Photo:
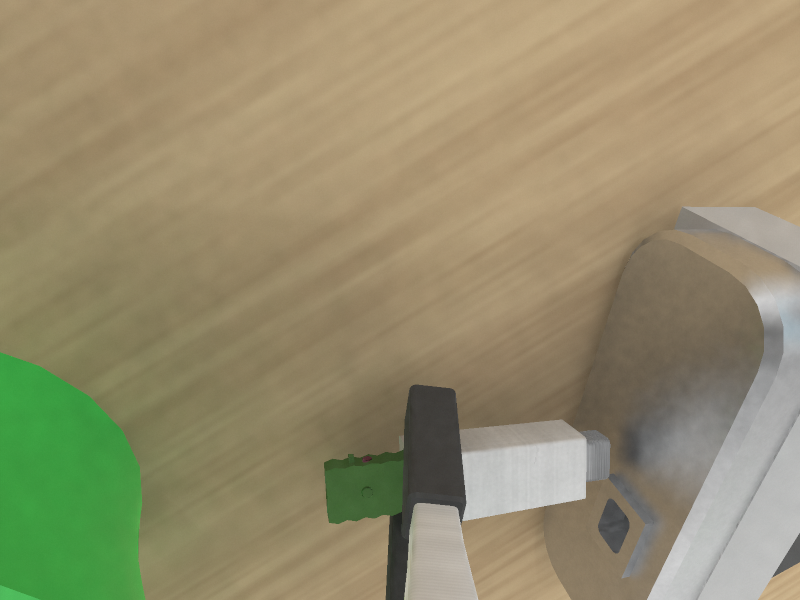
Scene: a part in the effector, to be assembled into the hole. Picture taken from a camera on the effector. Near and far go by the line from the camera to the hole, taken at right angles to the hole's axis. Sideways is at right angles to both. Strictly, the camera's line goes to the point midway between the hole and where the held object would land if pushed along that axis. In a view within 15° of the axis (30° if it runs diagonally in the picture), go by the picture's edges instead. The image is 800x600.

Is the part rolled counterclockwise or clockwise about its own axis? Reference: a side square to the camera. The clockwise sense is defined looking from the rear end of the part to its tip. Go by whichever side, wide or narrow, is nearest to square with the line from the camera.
Clockwise

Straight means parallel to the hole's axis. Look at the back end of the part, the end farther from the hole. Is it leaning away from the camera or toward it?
Away

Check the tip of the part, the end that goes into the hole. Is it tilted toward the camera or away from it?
Toward the camera

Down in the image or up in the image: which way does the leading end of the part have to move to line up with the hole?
Down

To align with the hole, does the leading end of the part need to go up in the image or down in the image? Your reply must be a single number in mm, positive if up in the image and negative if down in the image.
-13.0

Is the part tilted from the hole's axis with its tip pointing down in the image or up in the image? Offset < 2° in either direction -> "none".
none

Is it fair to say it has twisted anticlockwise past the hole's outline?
Yes

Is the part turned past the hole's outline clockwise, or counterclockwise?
counterclockwise

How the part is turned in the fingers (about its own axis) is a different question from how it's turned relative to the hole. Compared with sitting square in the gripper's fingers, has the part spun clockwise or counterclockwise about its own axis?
Counterclockwise
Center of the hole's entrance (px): [613, 525]
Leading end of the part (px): [602, 453]
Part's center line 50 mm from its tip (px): [339, 490]
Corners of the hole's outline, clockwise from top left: [609, 494], [631, 522], [616, 557], [596, 528]
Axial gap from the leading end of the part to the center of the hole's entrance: 1.6 mm
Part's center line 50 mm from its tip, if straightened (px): [345, 493]
